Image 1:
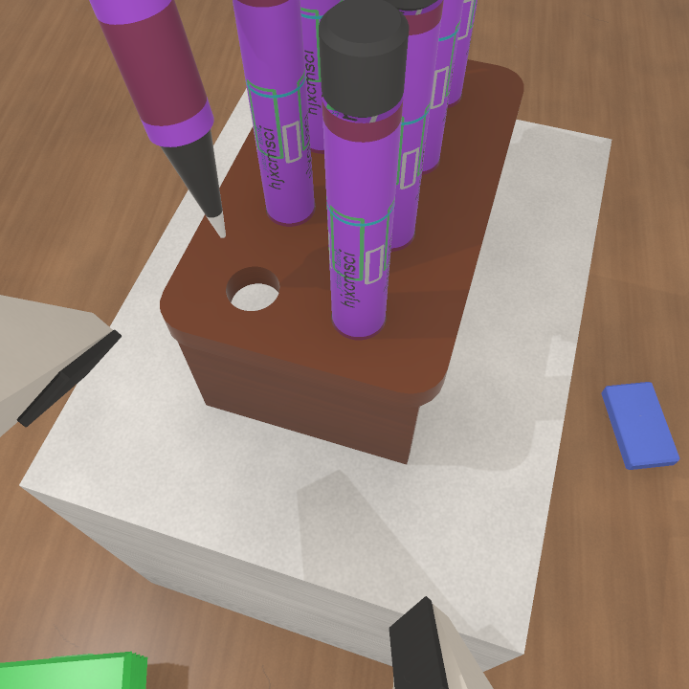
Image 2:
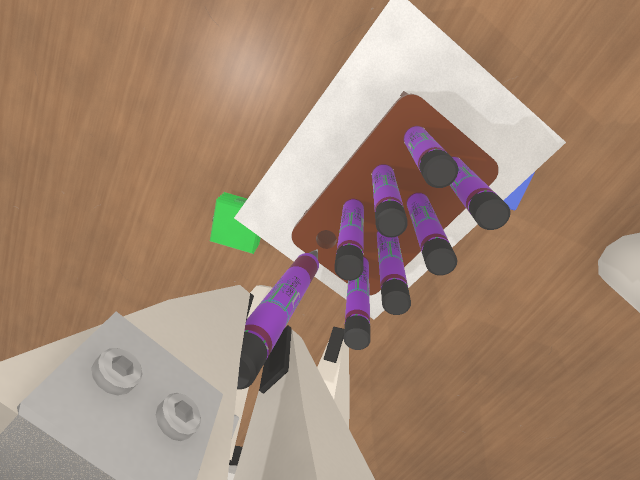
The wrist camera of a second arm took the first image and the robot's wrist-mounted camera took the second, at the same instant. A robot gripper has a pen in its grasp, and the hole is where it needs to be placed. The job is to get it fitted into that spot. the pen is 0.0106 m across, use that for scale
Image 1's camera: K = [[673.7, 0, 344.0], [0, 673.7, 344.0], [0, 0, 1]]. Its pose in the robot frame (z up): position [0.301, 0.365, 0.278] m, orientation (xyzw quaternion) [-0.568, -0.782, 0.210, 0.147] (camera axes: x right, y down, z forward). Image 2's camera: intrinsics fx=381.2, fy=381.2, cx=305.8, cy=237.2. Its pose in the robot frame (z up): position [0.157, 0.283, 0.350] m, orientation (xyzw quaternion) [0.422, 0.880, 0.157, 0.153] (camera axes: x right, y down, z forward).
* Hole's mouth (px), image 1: (252, 288)
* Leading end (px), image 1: (223, 235)
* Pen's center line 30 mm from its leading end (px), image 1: (166, 88)
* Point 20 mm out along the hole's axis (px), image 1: (238, 224)
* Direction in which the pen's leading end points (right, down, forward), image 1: [0.14, 0.61, 0.78]
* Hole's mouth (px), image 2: (326, 239)
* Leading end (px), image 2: (317, 250)
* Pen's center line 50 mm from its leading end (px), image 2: (292, 286)
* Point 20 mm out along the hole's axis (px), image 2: (322, 256)
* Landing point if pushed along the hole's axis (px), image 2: (320, 236)
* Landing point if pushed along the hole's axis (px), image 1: (236, 287)
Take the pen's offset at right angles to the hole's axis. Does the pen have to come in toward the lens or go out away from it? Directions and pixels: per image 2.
out
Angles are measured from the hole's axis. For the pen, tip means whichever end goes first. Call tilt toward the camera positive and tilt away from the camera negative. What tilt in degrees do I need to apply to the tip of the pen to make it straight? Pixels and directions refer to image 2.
+9°
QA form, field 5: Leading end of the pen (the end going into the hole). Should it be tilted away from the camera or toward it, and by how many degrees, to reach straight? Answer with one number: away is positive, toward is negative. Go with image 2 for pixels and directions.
-9°
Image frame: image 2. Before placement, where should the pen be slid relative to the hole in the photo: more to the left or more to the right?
It should be slid more to the right.
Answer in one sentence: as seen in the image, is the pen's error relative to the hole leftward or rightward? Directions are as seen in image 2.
Its error is leftward.
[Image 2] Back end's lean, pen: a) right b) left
b
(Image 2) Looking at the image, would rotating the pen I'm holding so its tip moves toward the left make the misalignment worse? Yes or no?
No
